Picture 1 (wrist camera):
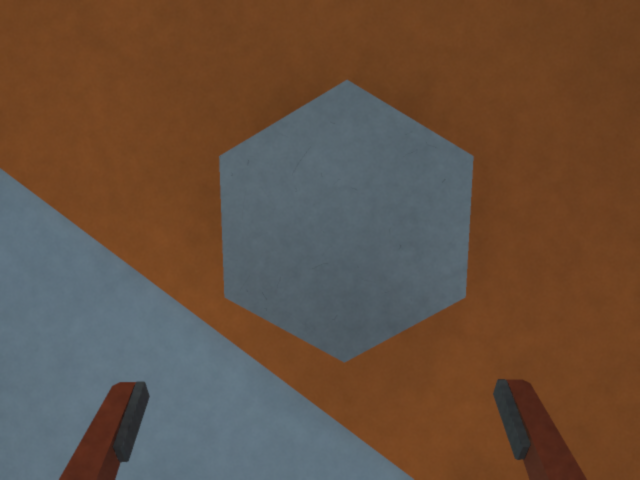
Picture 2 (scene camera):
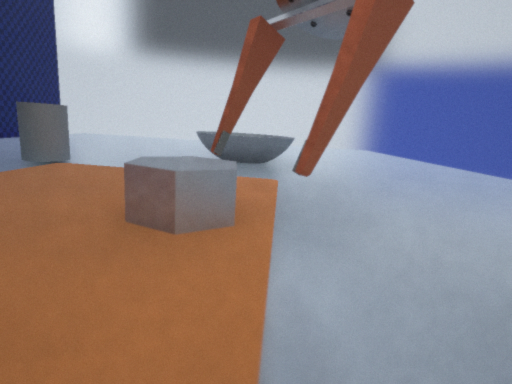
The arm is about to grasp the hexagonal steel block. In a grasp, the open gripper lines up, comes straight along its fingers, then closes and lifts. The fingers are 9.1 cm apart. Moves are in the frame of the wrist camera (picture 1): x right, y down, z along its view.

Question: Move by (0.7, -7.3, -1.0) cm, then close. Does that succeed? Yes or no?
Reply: No

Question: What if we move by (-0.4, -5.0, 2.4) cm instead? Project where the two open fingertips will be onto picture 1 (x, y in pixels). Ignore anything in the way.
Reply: (163, 205) and (456, 203)

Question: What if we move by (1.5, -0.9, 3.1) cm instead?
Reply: (226, 330) and (506, 328)
